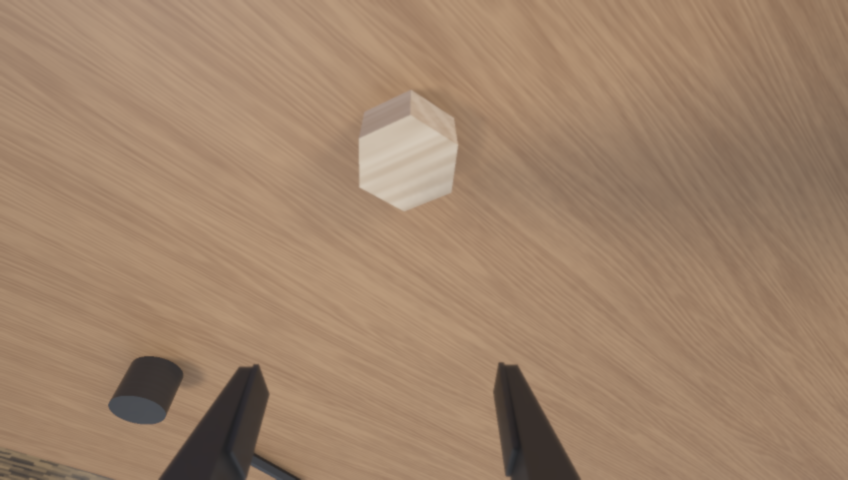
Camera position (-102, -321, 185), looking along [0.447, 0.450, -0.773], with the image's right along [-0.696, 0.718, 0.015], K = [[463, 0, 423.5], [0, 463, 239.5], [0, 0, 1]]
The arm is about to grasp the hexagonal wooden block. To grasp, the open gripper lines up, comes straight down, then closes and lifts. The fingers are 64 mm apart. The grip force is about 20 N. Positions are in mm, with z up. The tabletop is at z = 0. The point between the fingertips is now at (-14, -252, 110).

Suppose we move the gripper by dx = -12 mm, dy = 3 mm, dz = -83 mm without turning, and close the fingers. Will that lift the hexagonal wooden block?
No

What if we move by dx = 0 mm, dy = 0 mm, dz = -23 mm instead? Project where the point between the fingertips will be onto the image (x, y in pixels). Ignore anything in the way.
(384, 314)

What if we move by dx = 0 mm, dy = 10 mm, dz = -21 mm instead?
(408, 333)

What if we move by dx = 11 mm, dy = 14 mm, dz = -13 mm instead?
(393, 373)

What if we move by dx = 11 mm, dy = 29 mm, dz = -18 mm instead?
(425, 379)

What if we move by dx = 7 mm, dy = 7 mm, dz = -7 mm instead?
(385, 375)

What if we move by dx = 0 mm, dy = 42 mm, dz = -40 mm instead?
(468, 330)

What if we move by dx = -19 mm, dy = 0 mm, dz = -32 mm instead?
(425, 265)
